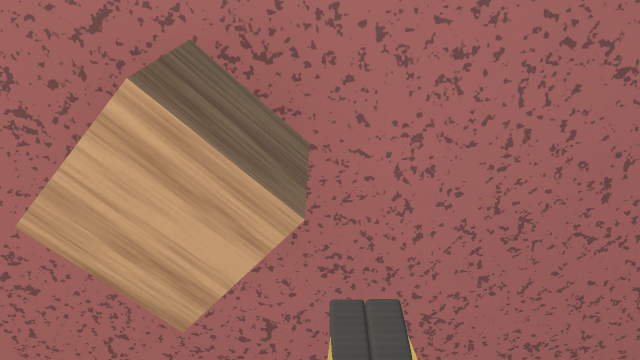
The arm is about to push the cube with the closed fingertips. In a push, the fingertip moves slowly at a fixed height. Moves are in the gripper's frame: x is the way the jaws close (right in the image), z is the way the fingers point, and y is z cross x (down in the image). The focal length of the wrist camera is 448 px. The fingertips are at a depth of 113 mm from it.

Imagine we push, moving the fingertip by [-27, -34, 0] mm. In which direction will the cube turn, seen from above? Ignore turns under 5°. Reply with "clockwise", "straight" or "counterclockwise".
counterclockwise

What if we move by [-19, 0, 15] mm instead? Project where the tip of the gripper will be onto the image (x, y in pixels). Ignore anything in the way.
[291, 272]
